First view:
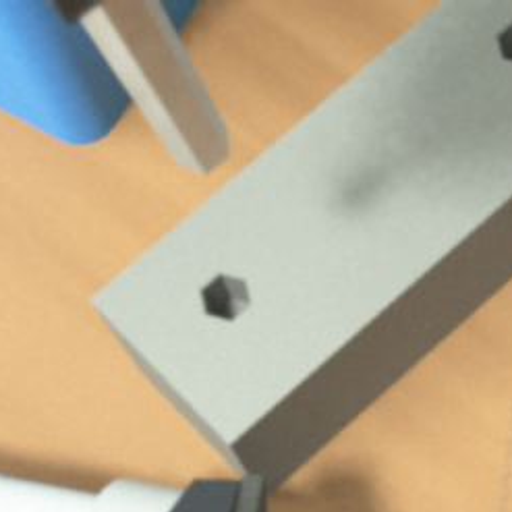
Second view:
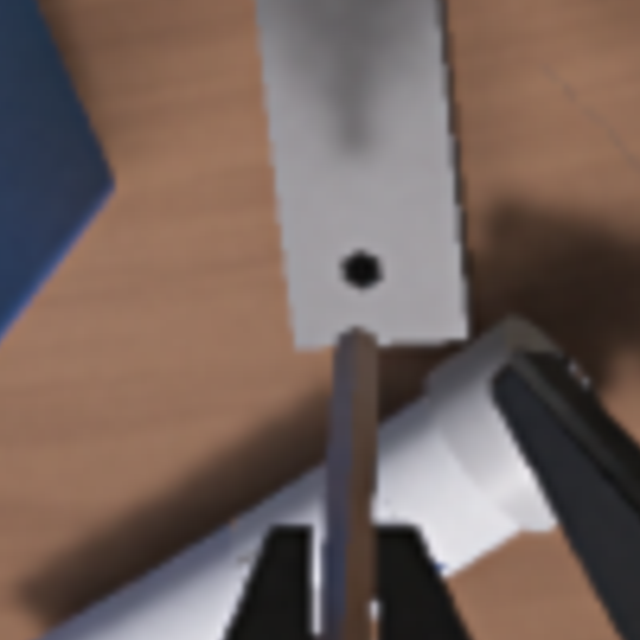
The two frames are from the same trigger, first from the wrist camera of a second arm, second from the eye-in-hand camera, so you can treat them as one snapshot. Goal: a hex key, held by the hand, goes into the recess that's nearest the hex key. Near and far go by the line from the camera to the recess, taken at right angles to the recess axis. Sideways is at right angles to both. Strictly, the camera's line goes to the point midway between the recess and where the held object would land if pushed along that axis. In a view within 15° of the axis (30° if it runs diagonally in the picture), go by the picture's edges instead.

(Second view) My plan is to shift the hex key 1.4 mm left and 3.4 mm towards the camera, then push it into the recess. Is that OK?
Not yet. That move goes the wrong way. Swing the hex key's tail end 5° left and 5° towards the camera, pivoting on its tip. Twist it 5° counterclockwise, as seen from its tail end. Move the hex key 1.4 mm left and 3.4 mm away from the camera. Then guide it straight in.
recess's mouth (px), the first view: (225, 296)
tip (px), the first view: (202, 147)
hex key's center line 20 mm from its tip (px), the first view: (126, 20)
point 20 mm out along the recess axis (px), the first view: (180, 200)
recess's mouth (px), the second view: (361, 270)
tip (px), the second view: (356, 344)
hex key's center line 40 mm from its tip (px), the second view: (346, 584)
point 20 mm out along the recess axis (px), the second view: (345, 337)
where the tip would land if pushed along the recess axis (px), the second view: (377, 248)
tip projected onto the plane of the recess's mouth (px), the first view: (261, 293)
